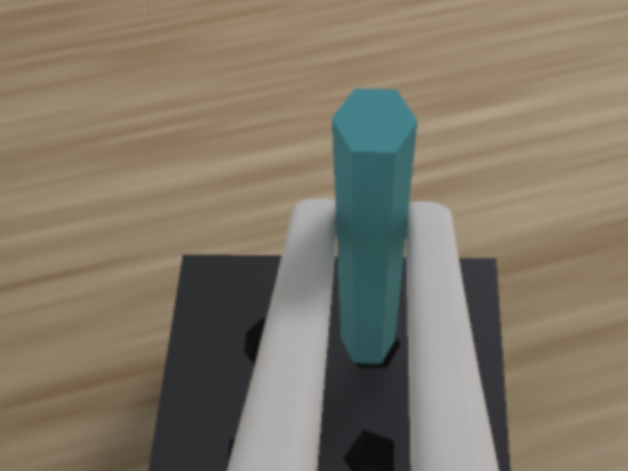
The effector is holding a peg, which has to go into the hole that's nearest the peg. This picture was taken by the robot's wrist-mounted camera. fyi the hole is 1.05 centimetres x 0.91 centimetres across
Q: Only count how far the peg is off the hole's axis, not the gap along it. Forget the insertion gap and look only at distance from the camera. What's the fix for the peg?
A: Move it away from the camera.
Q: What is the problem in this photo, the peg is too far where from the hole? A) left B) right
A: A
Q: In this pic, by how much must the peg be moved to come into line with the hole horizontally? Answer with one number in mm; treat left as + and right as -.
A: -1.0 mm
